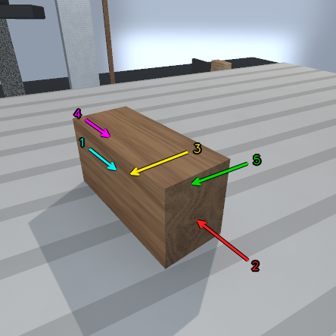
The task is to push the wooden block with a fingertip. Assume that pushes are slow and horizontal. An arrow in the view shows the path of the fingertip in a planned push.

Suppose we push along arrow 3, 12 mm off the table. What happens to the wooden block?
It slides, and turns counterclockwise by about 20° (seen from above).

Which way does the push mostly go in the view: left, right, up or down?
left

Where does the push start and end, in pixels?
From [187, 152] to [131, 173]
